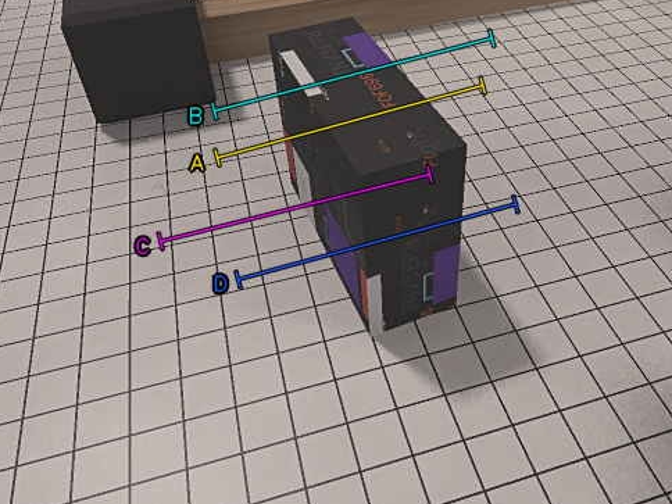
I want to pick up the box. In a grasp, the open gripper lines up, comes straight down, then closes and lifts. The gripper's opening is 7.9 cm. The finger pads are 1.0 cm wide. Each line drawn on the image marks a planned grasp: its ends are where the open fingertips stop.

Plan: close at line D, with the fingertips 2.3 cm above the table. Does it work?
Yes
